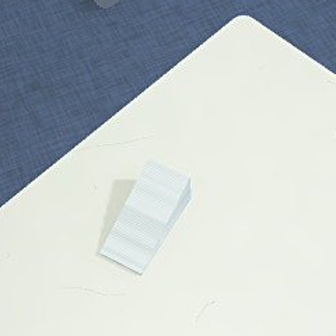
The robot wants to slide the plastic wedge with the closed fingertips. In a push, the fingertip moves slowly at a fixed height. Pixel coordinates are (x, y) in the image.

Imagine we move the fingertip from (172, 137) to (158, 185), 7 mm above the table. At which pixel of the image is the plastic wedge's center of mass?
(152, 209)

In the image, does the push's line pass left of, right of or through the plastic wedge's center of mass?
Through it

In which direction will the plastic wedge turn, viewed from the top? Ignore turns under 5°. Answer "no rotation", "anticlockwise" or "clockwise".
no rotation
